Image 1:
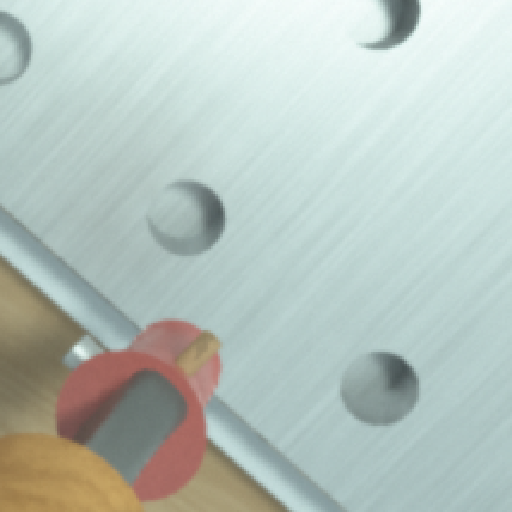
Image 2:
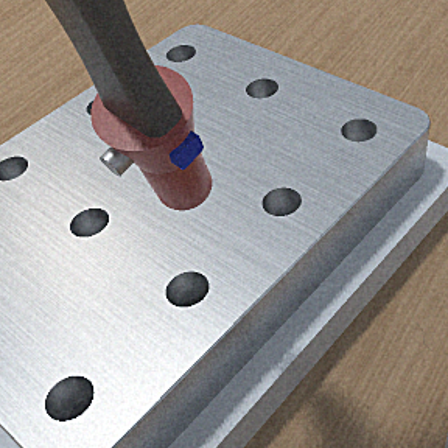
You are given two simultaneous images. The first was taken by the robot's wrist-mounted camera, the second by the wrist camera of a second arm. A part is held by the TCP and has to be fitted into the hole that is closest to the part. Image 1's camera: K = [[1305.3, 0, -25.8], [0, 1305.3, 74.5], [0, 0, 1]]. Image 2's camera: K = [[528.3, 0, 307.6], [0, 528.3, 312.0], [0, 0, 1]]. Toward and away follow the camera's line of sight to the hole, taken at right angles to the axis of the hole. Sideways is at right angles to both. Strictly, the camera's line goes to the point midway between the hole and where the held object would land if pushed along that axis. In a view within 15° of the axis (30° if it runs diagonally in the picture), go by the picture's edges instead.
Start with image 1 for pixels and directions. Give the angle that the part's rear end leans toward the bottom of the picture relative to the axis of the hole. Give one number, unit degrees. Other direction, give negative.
-1
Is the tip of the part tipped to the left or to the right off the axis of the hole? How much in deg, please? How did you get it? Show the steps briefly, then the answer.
Tip at (176, 362)
30 mm back along its center line: (115, 445)
If it were straight, that would be at (190, 457)
The difference has a component of 75.2 px to the left
At about 9.71 px/mm, that's 75.2 / 9.71 = 7.7 mm
Its rear end leans asin(7.7 / 30) = 15° that way, so its tip points to the right
Answer: 15 degrees right
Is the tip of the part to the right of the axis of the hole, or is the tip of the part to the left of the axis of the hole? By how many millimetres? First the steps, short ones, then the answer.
Tip at (176, 362), hole at (186, 218)
Gap along the axis ≈ 38.7 mm
Pushed straight in, it lands at (163, 281)
Its miss has a component of 21.8 px to the left
Scale that way ≈ 6.53 px/mm
Offset = 21.8 / 6.53 = 3.3 mm
Answer: 3.3 mm left
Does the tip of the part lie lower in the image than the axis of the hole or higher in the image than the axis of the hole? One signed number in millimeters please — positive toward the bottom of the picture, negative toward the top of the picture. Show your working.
Tip at (176, 362), hole at (186, 218)
Gap along the axis ≈ 38.7 mm
Pushed straight in, it lands at (163, 281)
Its miss has a component of 64.0 px toward the bottom of the picture
Scale that way ≈ 6.33 px/mm
Offset = 64.0 / 6.33 = 10.1 mm
Answer: 10.1
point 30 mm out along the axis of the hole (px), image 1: (199, 267)
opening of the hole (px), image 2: (187, 289)
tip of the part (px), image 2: (185, 186)
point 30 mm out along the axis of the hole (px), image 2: (151, 209)
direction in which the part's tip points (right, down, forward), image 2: [0.07, 0.32, 0.95]
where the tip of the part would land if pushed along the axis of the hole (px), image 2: (224, 296)
